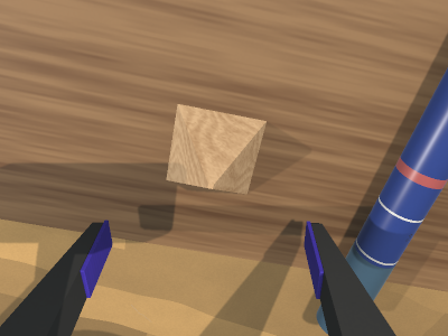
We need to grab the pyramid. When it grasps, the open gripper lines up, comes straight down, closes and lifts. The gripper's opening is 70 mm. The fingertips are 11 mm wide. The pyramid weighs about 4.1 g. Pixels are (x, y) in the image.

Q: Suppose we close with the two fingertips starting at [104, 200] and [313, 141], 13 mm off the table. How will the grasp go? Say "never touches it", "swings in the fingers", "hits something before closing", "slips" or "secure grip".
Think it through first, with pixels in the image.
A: Way in: clear.
The fingers overlap it by 8 mm from their tips.
They meet a corner or a slope.
That's too steep for friction to hold.
Answer: slips
